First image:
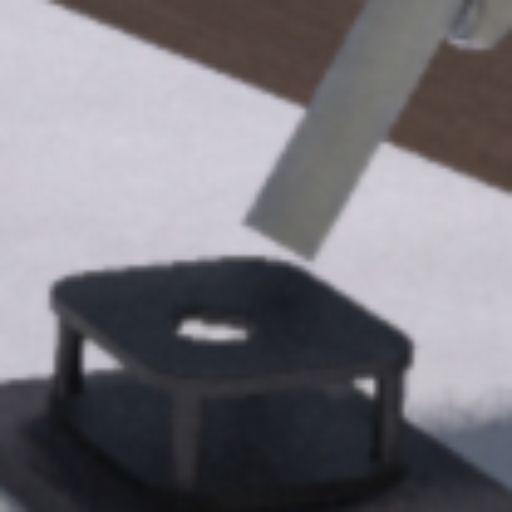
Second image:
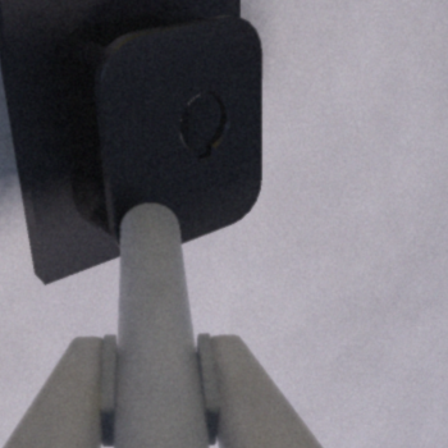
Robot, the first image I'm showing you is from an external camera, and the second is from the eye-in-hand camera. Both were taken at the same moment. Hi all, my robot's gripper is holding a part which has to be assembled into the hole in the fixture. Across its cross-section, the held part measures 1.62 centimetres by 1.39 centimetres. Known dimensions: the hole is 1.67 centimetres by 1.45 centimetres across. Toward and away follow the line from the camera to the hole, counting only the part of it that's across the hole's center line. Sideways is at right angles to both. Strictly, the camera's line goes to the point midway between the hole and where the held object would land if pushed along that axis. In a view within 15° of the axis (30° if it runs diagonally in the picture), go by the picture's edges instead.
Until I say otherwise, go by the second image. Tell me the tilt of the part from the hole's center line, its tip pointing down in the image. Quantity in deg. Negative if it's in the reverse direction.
-20

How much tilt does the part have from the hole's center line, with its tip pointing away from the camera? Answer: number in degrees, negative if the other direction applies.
25

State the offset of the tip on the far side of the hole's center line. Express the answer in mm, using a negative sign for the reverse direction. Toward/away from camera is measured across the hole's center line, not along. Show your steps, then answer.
The second image: tip at [150, 229], hole at [205, 123]
The first image: tip at [276, 243], hole at [213, 322]
Let g be the gap along the axis, d the offset away from the second image's camera, and s the offset downward in the second image
s ≈ 29.2 mm
In the second image it looks -2.9 mm out along the axis: 0.65 g + 0.75 d - 0.11 s = -2.9
In the first image it looks 14.0 mm out along the axis: 0.95 g + 0.06 d + 0.31 s = 14.0
Solving: g = 5.5 mm, d = -4.3 mm
Final answer: -4.3

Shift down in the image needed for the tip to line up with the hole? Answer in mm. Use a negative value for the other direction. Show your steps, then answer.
Tip at [150, 229], hole at [205, 123]
Gap along the axis ≈ 5.3 mm
Pushed straight in, it lands at [138, 221]
Its miss has a component of 118.2 px down in the image
Scale that way ≈ 4.04 px/mm
Offset = 118.2 / 4.04 = 29.3 mm
Final answer: -29.3

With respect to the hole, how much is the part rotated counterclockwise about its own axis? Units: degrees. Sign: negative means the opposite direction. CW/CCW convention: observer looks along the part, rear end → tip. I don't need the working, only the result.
-4

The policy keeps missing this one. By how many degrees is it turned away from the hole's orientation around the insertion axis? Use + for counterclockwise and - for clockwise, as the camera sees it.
-4°
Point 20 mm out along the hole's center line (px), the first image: [219, 205]
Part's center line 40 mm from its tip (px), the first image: [394, 37]
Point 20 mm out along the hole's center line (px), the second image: [259, 144]
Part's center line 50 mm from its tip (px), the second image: [157, 375]
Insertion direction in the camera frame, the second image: [-0.54, -0.31, 0.78]
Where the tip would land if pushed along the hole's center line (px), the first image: [275, 273]

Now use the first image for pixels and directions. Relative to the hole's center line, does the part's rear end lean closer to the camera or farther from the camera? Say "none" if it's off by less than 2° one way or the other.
Farther

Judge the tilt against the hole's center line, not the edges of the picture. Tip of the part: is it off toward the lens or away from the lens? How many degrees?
Toward the lens, 17°
